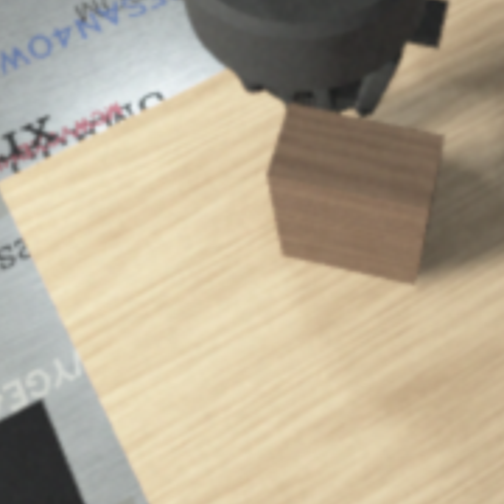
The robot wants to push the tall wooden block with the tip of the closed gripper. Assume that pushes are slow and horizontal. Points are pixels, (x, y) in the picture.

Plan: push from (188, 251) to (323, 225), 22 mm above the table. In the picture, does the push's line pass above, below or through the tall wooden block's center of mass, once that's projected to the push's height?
Through it

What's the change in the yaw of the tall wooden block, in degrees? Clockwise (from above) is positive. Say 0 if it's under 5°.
0
